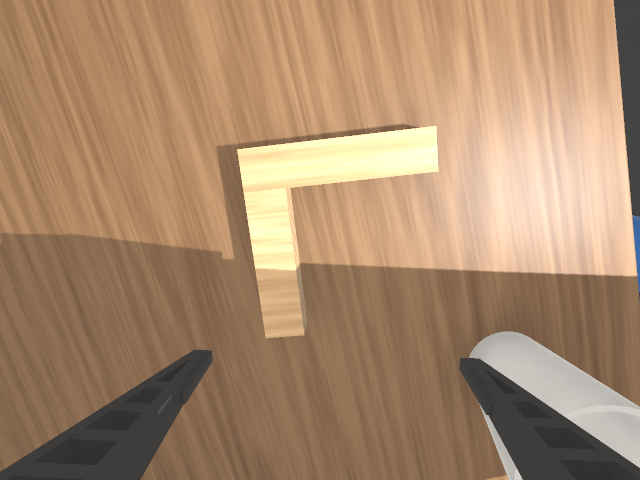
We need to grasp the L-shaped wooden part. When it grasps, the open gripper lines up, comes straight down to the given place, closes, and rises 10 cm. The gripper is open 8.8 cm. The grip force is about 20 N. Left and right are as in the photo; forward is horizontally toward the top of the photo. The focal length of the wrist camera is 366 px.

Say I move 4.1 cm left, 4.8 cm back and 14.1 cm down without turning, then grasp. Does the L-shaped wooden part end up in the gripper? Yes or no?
Yes

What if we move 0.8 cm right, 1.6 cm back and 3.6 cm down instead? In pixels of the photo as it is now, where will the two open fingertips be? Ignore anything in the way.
(256, 348) and (447, 353)

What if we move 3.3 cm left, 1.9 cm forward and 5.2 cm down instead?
(180, 265) and (359, 269)
